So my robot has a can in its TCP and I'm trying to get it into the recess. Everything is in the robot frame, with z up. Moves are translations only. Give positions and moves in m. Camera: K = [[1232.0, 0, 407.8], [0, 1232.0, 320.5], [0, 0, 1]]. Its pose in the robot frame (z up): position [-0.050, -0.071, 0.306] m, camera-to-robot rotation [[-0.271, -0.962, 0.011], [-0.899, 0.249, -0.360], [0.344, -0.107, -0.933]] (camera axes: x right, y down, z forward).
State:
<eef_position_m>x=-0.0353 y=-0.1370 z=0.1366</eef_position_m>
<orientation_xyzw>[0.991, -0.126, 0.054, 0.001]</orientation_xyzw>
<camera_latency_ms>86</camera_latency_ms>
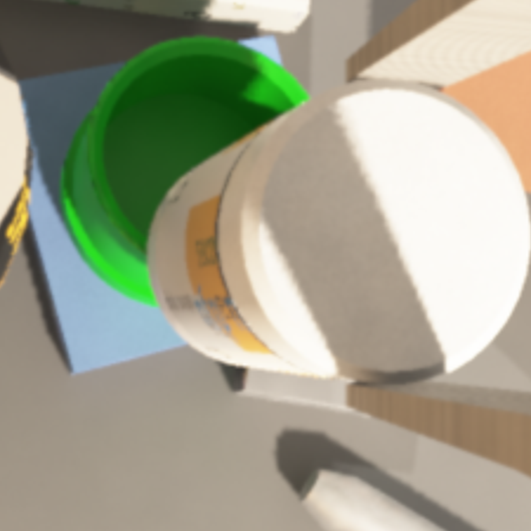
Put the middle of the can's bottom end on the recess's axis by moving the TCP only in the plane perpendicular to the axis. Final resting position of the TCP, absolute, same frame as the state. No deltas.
x=-0.0113 y=-0.1369 z=0.1366
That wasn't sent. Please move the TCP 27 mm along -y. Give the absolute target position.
x=-0.0353 y=-0.1640 z=0.1366
